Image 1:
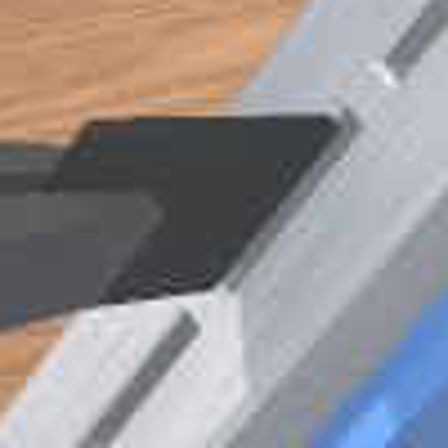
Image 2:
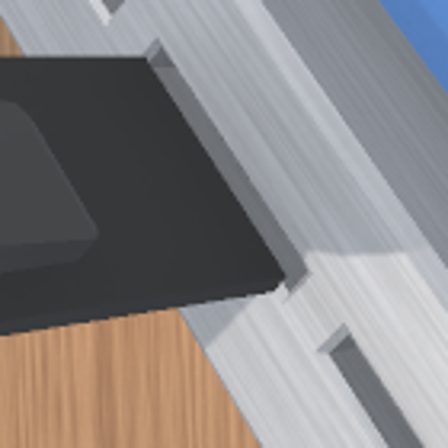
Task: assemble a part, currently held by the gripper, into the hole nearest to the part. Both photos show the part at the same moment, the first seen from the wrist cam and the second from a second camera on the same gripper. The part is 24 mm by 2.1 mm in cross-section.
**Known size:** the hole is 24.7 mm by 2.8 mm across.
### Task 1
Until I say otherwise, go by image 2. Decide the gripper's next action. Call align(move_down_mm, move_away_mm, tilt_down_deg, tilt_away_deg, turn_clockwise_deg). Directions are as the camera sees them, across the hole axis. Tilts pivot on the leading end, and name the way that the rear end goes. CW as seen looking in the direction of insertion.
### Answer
align(-0.2, 0.2, 0, 0, 0)
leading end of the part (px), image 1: [270, 205]
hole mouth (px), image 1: [281, 202]
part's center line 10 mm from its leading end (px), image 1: [202, 211]
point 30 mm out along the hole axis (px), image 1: [57, 221]
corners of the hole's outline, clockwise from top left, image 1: [341, 107], [357, 127], [225, 292], [211, 272]
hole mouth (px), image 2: [218, 166]
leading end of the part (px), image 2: [208, 170]
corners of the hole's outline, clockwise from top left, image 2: [156, 47], [303, 272], [283, 293], [139, 67]
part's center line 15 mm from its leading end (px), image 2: [82, 180]
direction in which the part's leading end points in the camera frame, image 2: [0.67, 0.00, 0.75]
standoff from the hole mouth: 2 mm
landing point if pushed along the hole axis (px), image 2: [219, 169]
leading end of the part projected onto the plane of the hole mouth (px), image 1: [280, 204]
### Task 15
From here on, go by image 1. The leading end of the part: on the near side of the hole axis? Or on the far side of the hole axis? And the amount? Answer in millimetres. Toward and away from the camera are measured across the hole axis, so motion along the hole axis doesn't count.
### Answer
0 mm
